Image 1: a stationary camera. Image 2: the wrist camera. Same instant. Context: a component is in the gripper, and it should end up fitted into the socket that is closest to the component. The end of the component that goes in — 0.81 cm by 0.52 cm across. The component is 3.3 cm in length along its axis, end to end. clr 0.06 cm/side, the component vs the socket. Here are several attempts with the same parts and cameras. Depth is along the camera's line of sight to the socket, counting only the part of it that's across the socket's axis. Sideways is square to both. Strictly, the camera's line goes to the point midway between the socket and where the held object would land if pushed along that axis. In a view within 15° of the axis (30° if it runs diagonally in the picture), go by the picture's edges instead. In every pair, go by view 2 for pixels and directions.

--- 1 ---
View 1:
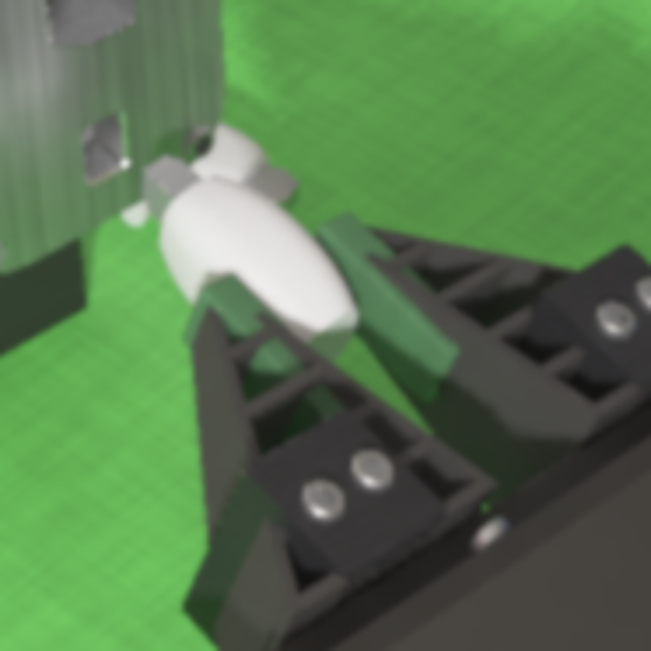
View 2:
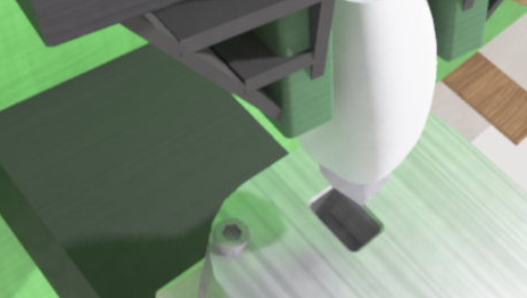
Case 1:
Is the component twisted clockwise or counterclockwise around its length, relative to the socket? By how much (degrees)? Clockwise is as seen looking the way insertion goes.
2.8 degrees counterclockwise
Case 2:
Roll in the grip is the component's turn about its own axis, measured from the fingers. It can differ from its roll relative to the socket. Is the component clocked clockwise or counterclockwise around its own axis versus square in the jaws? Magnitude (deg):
13.0 degrees counterclockwise
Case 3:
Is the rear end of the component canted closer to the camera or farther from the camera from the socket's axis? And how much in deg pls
3.5 degrees farther
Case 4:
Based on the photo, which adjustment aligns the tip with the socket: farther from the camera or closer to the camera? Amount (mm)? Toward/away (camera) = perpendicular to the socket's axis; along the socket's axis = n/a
1.4 mm farther
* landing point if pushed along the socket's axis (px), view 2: [339, 222]
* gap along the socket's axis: 8.6 mm

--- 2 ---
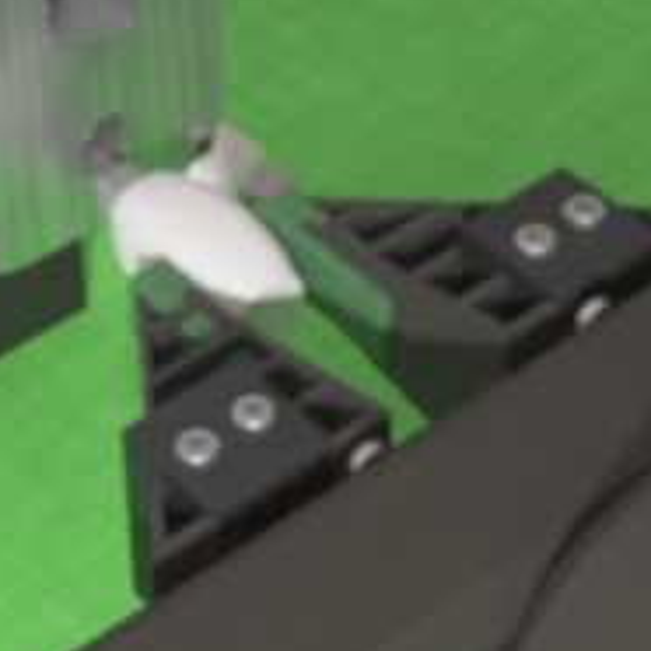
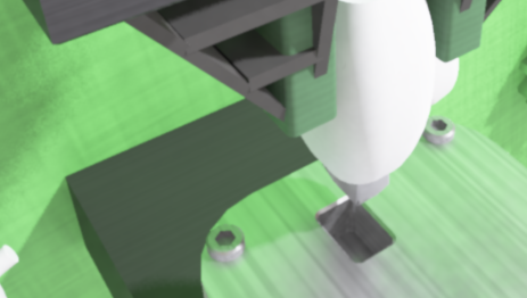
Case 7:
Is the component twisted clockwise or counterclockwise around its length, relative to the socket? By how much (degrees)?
0.1 degrees clockwise
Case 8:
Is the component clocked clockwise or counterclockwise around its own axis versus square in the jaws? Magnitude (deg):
0.0 degrees
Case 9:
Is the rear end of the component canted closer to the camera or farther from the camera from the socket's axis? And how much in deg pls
0.6 degrees farther
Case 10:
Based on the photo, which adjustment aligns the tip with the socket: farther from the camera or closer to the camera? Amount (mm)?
3.8 mm closer
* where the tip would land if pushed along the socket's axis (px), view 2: [354, 204]
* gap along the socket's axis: 3.4 mm

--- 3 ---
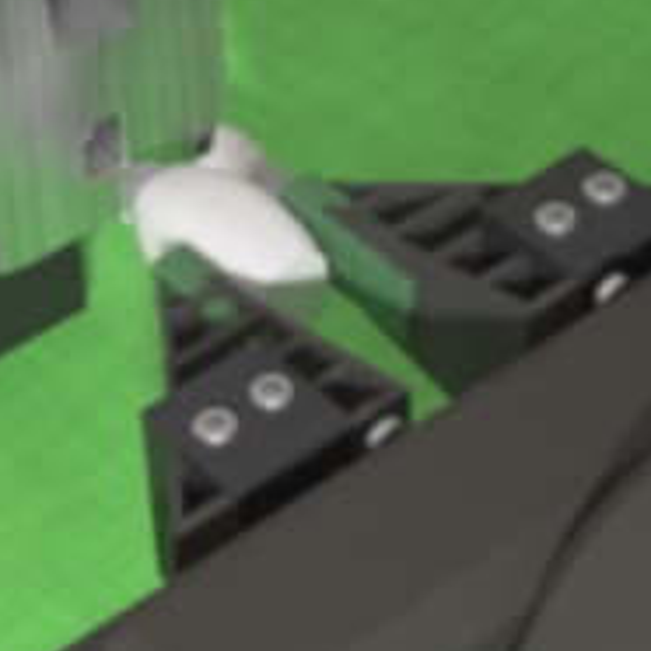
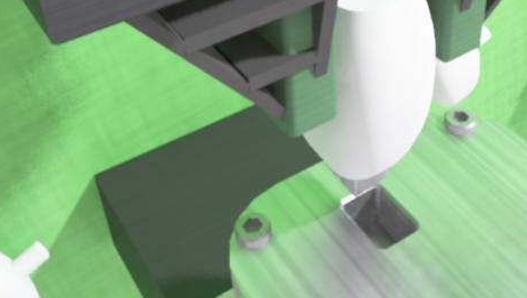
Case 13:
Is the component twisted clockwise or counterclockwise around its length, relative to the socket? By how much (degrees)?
0.8 degrees counterclockwise
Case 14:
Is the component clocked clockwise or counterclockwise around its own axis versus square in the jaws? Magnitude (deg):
0.1 degrees counterclockwise
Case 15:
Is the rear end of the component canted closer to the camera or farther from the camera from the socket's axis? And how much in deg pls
4.3 degrees closer
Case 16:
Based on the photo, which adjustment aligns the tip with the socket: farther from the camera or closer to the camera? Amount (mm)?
3.0 mm closer
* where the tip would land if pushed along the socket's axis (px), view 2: [352, 197]
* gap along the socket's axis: 3.9 mm
